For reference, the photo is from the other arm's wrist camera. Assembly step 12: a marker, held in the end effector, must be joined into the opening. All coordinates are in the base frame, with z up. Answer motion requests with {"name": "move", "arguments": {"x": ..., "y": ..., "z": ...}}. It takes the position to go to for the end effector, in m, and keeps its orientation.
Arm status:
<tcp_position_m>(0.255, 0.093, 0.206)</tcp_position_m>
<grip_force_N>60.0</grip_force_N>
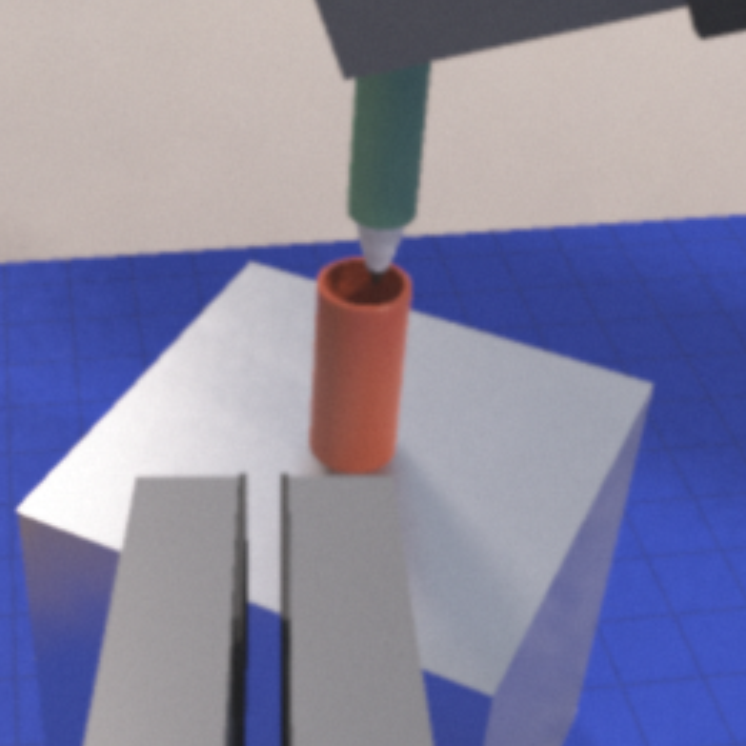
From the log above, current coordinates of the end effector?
(0.255, 0.093, 0.206)
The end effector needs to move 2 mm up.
{"name": "move", "arguments": {"x": 0.255, "y": 0.093, "z": 0.208}}
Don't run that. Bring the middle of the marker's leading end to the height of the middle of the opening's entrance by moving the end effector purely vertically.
{"name": "move", "arguments": {"x": 0.255, "y": 0.093, "z": 0.206}}
